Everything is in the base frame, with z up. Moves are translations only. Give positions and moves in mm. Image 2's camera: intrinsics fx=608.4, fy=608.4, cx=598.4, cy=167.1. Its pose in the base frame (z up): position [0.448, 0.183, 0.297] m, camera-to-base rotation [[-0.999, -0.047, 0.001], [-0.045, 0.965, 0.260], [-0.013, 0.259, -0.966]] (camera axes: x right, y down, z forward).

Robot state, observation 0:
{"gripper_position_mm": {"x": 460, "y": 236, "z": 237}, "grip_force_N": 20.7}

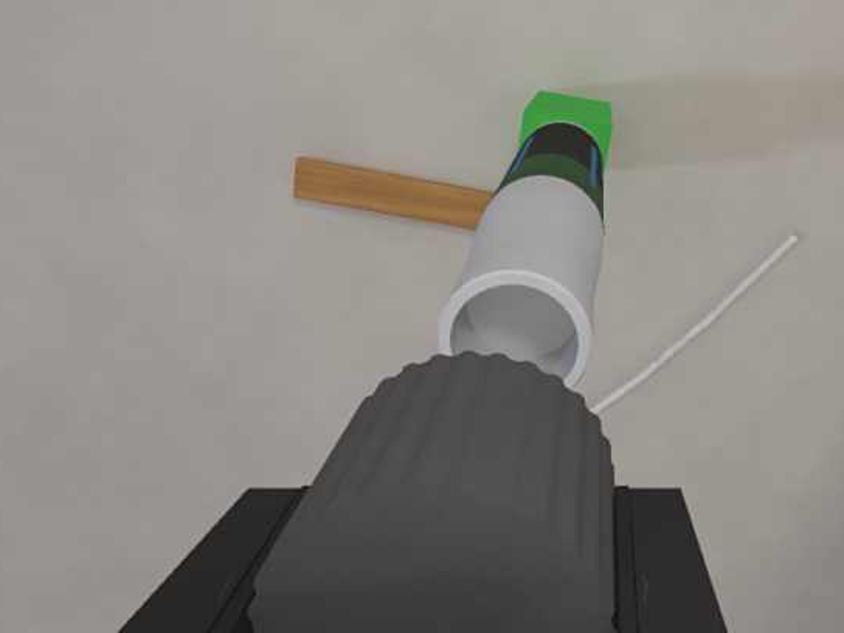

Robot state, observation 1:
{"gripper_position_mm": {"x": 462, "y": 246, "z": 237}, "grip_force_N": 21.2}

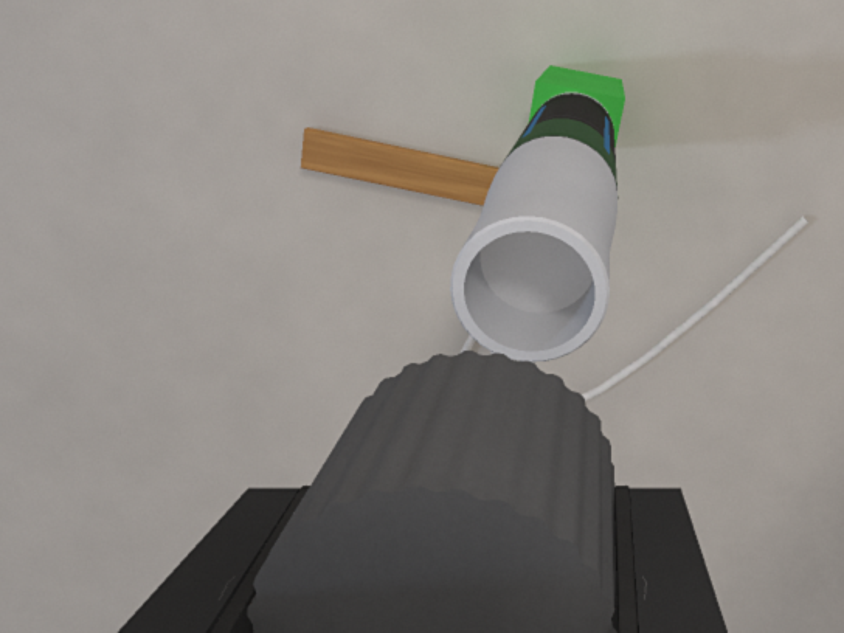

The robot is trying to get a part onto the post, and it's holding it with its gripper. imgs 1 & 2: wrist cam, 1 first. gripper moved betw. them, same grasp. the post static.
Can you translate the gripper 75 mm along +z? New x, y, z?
{"x": 462, "y": 246, "z": 312}
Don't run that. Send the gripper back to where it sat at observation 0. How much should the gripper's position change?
{"x": -2, "y": -10, "z": 0}
